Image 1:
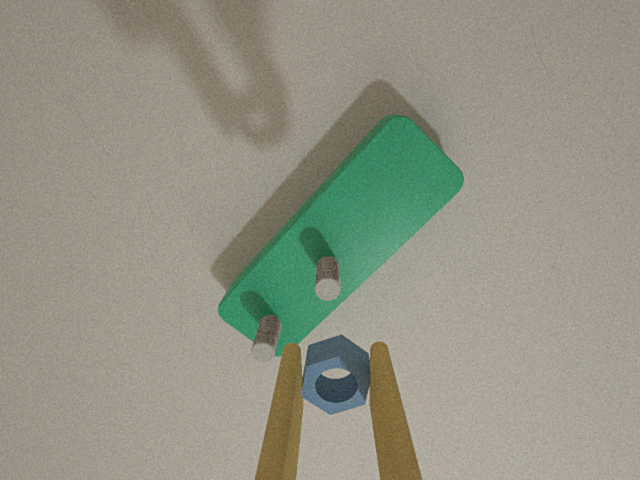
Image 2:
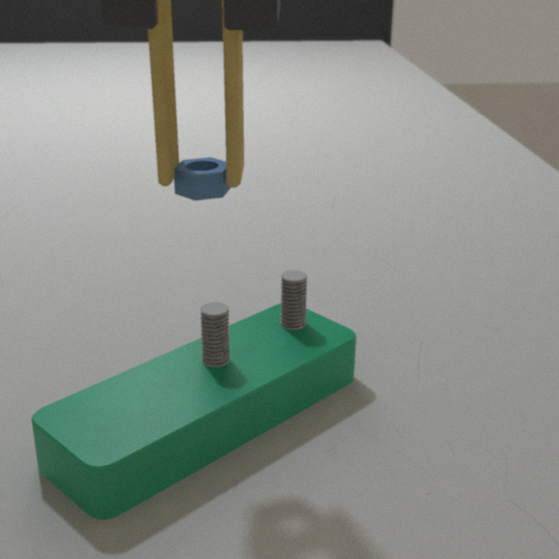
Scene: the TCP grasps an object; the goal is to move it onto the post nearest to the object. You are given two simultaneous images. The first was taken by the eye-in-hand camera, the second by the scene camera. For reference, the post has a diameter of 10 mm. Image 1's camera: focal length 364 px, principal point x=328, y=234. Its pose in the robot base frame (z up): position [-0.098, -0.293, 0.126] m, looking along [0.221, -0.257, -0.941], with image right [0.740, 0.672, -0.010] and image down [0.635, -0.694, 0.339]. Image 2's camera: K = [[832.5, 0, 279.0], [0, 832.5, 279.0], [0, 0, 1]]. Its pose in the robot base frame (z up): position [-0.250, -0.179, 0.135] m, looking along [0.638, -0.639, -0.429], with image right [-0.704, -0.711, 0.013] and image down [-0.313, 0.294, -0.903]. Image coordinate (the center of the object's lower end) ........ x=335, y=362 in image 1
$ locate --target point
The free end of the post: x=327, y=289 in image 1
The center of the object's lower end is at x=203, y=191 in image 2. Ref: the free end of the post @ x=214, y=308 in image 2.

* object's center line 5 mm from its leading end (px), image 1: x=335, y=375
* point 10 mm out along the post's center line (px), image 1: x=327, y=303
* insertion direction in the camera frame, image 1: [0.01, -0.34, 0.94]
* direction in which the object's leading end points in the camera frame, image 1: [-0.01, -0.33, 0.94]
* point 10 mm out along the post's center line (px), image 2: x=213, y=281
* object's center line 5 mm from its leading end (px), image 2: x=202, y=176
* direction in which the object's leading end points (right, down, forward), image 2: [0.00, 0.90, 0.43]
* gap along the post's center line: 4.25 cm
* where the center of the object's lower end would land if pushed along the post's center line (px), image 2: x=206, y=309
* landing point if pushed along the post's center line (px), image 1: x=334, y=287
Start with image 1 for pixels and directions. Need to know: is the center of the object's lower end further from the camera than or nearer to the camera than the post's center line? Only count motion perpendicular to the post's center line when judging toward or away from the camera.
nearer
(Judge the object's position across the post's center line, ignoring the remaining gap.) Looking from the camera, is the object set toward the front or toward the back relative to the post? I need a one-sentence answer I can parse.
It is set toward the front.
